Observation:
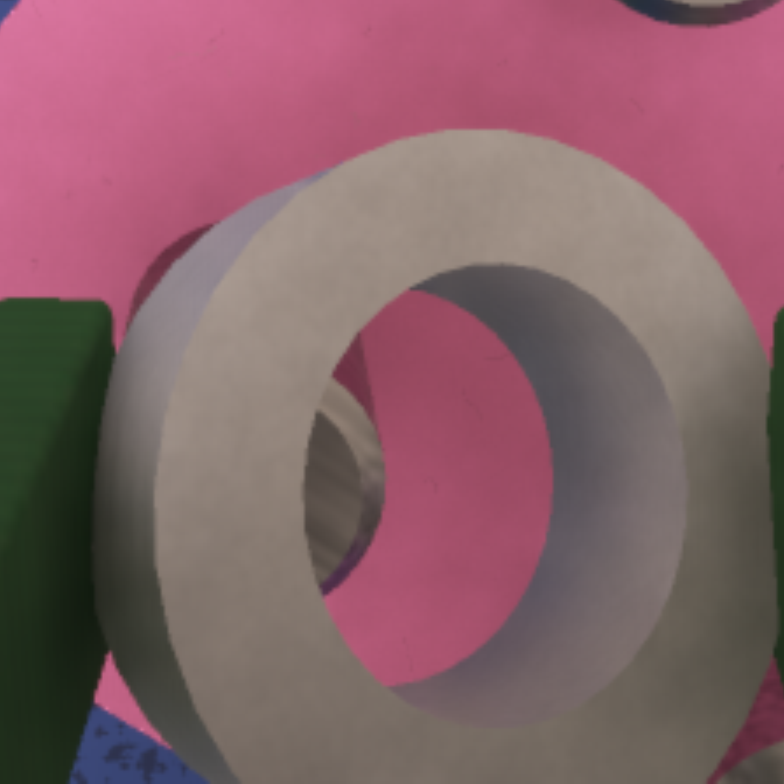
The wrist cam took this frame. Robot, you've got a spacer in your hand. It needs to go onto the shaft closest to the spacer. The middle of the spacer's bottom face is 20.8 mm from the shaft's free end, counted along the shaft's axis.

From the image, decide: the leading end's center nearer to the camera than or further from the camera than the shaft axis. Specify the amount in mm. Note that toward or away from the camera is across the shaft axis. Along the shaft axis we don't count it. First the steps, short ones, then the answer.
Leading end at (390,478), shaft at (240,503)
Gap along the axis ≈ 20.8 mm
Pushed straight on, it lands at (365,347)
Its miss has a component of 140.9 px nearer to the camera
Scale that way ≈ 12.51 px/mm
Offset = 140.9 / 12.51 = 11.3 mm
Answer: Nearer, 11.3 mm
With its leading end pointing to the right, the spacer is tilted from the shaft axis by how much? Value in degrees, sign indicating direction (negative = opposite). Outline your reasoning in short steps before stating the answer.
Leading end at (390,478)
10 mm back along its center line: (464,482)
If it were straight, that would be at (407,565)
The difference has a component of 64.1 px to the right
At about 17.93 px/mm, that's 64.1 / 17.93 = 3.6 mm
Its back end leans asin(3.6 / 10) = 21° that way, so its leading end points to the left
Answer: -21
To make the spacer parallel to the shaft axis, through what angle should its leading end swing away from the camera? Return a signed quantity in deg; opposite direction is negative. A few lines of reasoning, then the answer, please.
Leading end at (390,478)
10 mm back along its center line: (464,482)
If it were straight, that would be at (407,565)
The difference has a component of 62.0 px nearer to the camera
At about 16.9 px/mm, that's 62.0 / 16.9 = 3.7 mm
Its back end leans asin(3.7 / 10) = 22° that way, so its leading end points further from the camera
Answer: -22
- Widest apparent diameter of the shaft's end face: 249 px
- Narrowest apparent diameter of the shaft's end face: 228 px
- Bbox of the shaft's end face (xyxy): [115, 386, 362, 617]
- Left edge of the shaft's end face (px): (116,518)
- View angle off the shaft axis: 28°
